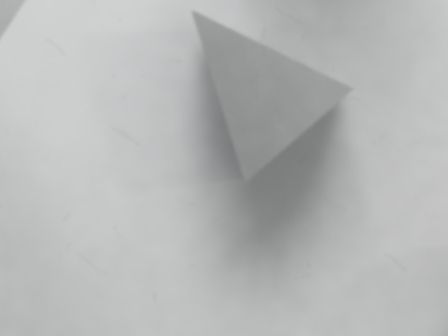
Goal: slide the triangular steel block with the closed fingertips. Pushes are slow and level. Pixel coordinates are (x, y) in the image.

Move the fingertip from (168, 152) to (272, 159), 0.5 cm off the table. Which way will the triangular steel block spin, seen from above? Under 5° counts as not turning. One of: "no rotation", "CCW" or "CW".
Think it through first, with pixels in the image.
In the image, it goes mostly right.
The center of mass is at (263, 97).
The push's line passes below the center of mass.
Pushing right, below the center of mass, turns it counterclockwise.
Answer: CCW
